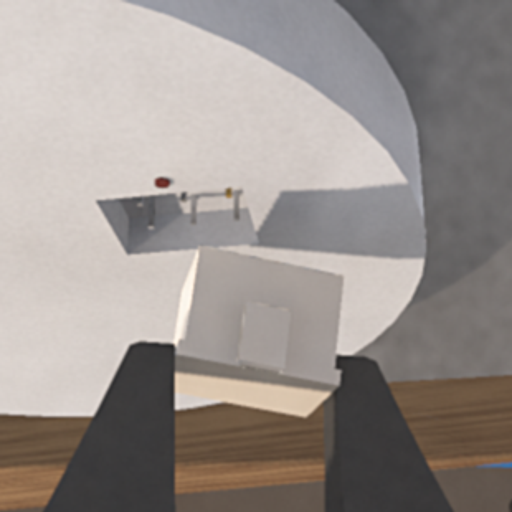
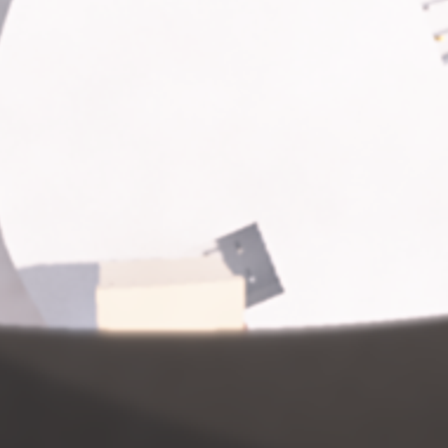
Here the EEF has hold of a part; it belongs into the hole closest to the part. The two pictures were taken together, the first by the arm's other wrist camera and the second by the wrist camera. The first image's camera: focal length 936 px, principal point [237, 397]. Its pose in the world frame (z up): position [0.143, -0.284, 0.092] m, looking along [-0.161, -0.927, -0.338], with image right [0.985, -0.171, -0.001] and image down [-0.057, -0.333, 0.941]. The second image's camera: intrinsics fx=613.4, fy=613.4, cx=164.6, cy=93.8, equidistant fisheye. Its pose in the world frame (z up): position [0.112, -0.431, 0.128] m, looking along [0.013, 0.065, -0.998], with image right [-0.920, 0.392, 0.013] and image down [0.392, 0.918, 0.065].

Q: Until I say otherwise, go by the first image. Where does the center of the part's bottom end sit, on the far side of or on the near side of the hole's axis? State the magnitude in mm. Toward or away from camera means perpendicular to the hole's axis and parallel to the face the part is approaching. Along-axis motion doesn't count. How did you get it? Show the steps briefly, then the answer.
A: The first image: leading end at [260, 281], hole at [180, 223]
The second image: leading end at [159, 300], hole at [221, 279]
Let g be the gap along the axis, d the offset away from the first image's camera, and s the offset to the right in the first image
s ≈ 10.7 mm
In the first image it looks 7.3 mm out along the axis: 0.86 g + 0.5 d - 0.02 s = 7.3
In the second image it looks 0.7 mm out along the axis: 0.37 g - 0.93 d - 0.06 s = 0.7
Solving: g = 7.8 mm, d = 1.7 mm
Answer: far side, 1.7 mm
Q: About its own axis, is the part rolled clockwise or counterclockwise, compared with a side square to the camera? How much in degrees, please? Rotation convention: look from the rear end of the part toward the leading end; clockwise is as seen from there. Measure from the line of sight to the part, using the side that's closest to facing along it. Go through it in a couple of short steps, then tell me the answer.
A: Across its leading end, its midline runs from [190, 267] to [327, 295]
Square to the camera, that would run from [189, 272] to [330, 291]
So it's rolled about 10° clockwise
Answer: clockwise, 10°
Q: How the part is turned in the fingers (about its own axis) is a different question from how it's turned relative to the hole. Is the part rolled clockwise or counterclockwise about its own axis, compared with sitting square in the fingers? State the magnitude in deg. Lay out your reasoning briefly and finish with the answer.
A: Across its leading end, its midline runs from [190, 267] to [327, 295]
Square in the fingers, that would run from [191, 266] to [327, 296]
So it's rolled about 1° counterclockwise
Answer: counterclockwise, 1°
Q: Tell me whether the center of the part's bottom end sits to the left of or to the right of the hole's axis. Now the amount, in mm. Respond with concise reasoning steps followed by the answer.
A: Leading end at [260, 281], hole at [180, 223]
Gap along the axis ≈ 7.8 mm
Pushed straight in, it lands at [259, 230]
Its miss has a component of 78.9 px right
Scale that way ≈ 7.4 px/mm
Offset = 78.9 / 7.4 = 10.7 mm
Answer: right, 10.7 mm
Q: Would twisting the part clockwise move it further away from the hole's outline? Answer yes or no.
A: Yes
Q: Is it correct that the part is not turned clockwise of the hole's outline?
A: No
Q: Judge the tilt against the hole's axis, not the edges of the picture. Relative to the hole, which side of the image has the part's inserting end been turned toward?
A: Right
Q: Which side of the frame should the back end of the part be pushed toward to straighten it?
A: Right
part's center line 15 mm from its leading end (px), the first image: [245, 387]
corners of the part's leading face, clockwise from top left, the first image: [199, 243], [344, 274], [312, 315], [182, 288]
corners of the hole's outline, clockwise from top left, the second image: [154, 263], [256, 220], [286, 292], [186, 333]
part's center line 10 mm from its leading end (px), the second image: [168, 322]
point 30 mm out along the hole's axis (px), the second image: [244, 360]
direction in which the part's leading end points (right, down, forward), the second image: [-0.13, 0.00, 0.99]
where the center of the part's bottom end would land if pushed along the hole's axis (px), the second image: [159, 283]
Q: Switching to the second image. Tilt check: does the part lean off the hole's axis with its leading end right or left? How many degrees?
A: left, 7°
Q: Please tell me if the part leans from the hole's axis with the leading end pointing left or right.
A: left
